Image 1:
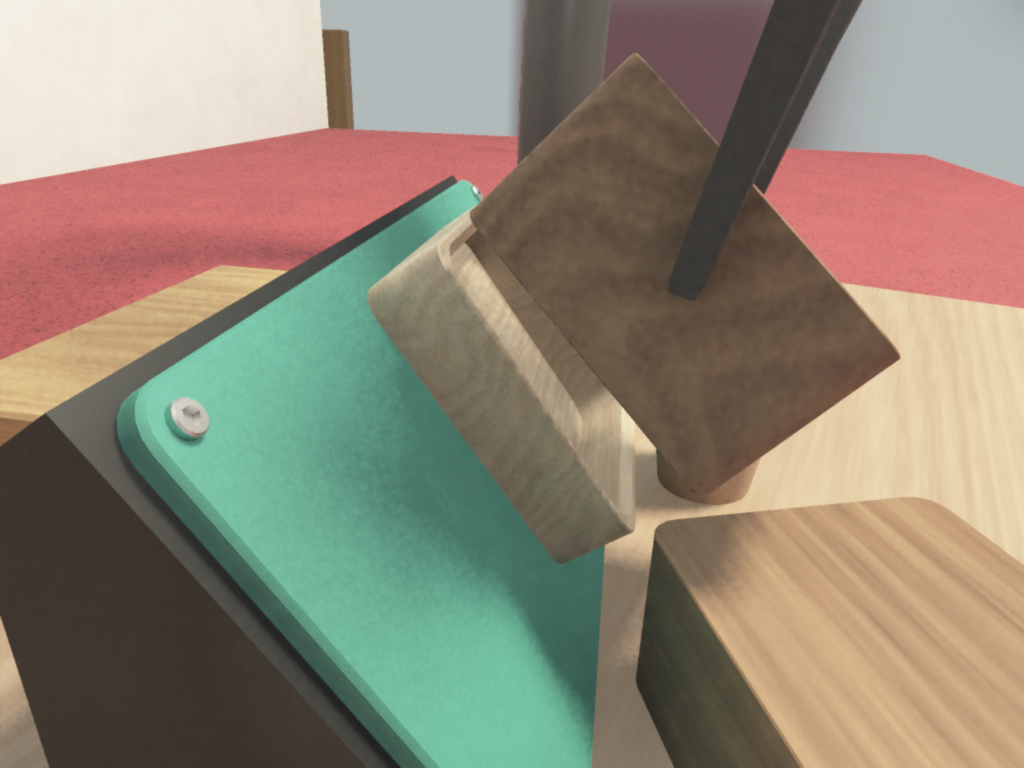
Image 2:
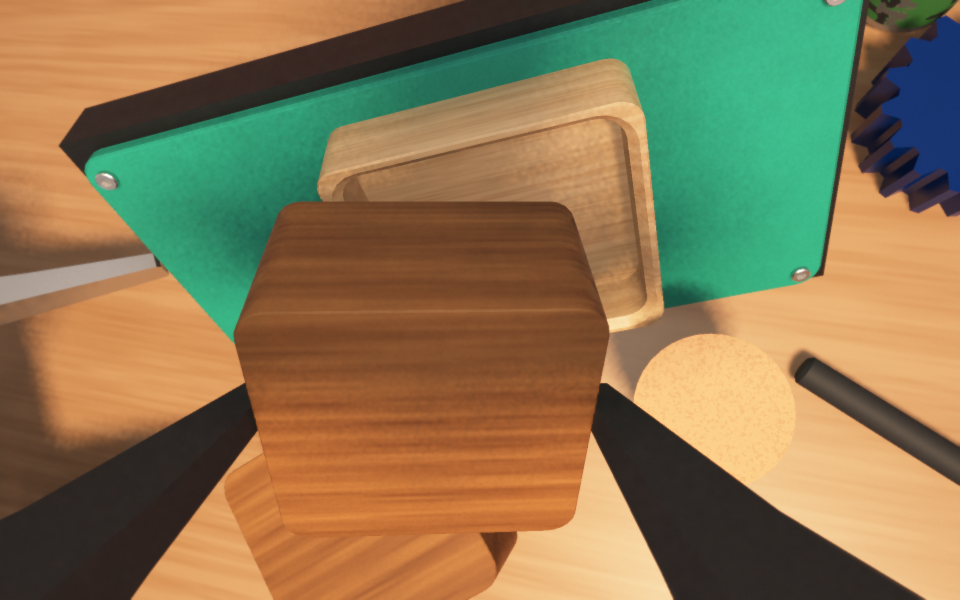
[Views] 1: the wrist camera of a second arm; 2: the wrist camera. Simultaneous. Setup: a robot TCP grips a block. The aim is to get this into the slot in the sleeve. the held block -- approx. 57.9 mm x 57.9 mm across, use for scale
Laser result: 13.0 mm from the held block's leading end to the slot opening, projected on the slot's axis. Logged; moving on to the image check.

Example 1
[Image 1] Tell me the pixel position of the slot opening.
(558, 340)

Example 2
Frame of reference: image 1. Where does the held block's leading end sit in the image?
(608, 341)

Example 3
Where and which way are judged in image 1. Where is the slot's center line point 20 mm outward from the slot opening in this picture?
(639, 293)

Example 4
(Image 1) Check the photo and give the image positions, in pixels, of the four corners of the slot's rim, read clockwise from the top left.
(505, 202), (629, 392), (626, 517), (450, 260)

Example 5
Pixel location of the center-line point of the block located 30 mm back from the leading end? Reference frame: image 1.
(739, 232)

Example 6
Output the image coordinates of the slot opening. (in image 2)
(508, 259)

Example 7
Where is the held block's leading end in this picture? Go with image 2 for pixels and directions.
(429, 319)

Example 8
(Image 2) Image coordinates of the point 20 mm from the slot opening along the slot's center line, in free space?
(512, 328)

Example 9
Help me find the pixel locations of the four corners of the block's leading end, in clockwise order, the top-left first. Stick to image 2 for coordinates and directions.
(271, 200), (577, 200), (549, 409), (311, 413)

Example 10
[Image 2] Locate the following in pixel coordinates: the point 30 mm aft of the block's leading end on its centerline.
(428, 423)

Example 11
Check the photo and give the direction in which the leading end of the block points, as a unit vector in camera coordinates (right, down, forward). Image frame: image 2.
[-0.05, -0.61, 0.79]

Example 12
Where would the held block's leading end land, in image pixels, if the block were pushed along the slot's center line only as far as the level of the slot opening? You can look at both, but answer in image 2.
(431, 276)

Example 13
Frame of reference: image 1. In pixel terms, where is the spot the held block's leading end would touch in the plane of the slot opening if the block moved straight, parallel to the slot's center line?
(550, 373)

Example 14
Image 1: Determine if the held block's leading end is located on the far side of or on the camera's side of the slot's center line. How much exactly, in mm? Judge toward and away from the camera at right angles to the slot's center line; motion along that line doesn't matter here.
camera's side, 17.4 mm

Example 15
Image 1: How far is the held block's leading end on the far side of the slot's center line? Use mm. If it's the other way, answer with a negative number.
-17.4

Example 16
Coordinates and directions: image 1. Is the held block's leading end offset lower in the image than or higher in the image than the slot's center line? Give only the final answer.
lower

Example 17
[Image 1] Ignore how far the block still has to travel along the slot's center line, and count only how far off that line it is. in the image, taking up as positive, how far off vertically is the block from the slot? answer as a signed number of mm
-5.0 mm

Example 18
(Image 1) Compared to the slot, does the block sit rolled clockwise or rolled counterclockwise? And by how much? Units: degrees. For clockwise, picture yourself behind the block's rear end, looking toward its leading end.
clockwise, 17°

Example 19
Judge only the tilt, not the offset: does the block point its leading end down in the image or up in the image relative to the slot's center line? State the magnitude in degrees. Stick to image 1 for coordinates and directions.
down, 10°

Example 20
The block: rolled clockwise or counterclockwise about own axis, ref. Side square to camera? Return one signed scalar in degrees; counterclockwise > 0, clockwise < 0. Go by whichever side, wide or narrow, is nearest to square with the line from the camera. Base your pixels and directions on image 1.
-3

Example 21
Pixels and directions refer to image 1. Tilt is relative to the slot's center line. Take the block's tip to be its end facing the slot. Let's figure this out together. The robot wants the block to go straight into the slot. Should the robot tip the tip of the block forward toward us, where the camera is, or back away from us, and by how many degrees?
Back away from us, 2 degrees.

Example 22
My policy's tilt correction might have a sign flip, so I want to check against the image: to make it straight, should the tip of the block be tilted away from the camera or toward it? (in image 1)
The tip should be tilted away from the camera.

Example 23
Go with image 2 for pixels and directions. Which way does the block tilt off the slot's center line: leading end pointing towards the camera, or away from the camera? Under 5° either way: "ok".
away

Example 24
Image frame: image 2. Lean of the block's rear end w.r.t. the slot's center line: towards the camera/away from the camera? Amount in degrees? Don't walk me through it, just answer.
towards, 10°

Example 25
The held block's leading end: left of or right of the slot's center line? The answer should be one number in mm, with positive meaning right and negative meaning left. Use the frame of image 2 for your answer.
-17.3
